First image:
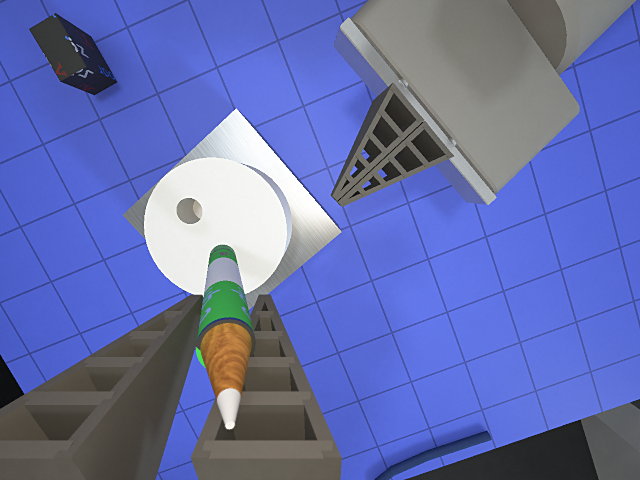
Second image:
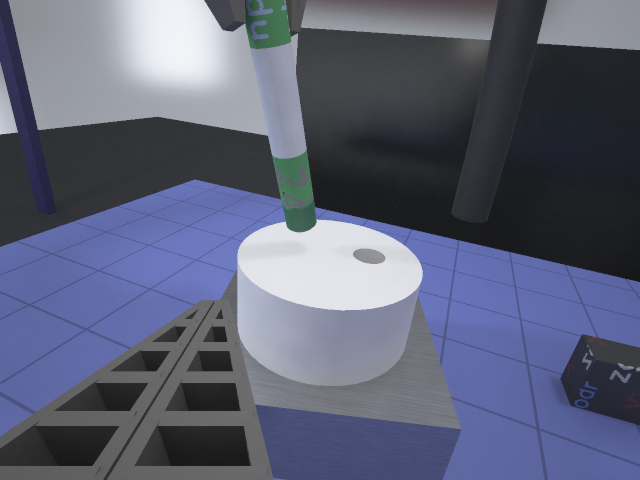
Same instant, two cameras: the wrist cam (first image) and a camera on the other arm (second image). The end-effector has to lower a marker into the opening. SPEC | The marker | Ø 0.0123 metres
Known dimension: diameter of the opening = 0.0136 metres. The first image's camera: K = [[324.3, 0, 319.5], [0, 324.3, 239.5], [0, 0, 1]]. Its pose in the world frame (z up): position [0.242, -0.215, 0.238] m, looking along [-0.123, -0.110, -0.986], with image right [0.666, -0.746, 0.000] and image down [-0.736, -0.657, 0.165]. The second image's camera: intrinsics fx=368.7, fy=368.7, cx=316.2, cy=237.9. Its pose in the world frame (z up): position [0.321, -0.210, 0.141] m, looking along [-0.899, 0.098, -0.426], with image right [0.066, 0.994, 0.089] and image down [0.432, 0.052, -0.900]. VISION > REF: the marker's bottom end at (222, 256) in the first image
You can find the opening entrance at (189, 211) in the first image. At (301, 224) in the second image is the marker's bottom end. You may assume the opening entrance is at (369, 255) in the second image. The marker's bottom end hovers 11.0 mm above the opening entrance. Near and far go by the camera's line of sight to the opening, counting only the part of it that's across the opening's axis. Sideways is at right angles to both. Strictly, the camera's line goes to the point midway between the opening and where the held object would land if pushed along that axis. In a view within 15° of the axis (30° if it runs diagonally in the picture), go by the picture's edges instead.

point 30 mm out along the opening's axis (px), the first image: (161, 216)
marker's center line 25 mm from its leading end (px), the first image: (223, 268)
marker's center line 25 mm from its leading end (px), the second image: (292, 168)
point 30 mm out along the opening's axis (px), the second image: (381, 186)
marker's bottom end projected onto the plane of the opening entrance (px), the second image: (300, 249)
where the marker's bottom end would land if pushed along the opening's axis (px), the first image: (228, 251)
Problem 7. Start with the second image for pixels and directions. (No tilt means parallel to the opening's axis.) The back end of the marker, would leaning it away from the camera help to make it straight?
Yes
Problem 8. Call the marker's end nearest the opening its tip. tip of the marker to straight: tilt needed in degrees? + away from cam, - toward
-14°
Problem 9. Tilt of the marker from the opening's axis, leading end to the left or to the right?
right
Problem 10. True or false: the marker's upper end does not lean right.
true
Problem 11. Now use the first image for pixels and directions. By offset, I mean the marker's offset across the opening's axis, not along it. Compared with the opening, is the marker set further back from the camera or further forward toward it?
Further forward
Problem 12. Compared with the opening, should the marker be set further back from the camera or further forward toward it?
Further back
